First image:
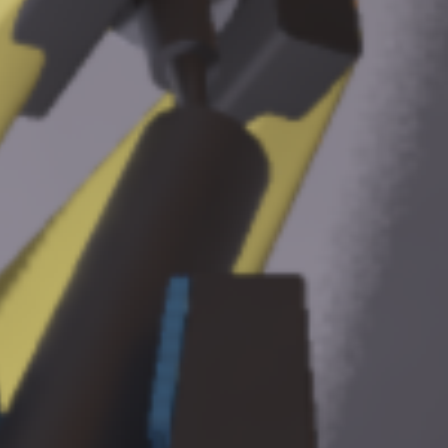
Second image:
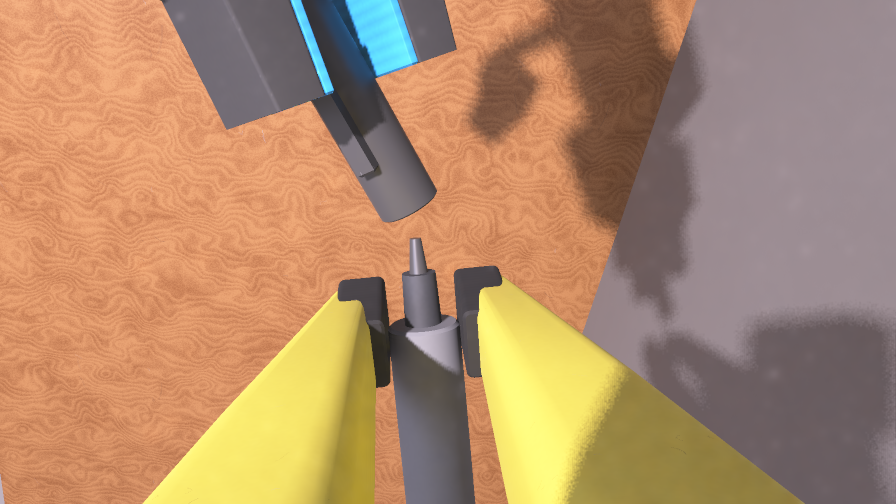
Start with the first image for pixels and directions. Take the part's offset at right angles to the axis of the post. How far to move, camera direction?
1 mm away from the camera.
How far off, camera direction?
1 mm too close to the camera.
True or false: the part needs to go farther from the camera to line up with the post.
True
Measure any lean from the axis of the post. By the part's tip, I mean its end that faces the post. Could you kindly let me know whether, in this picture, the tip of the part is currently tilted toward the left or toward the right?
The tip is tilted toward the right.
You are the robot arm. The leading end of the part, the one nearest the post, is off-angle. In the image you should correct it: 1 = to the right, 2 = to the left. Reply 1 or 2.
2
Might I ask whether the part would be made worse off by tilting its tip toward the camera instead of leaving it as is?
No
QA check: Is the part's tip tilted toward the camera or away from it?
The tip is tilted 6.4° away from the camera.
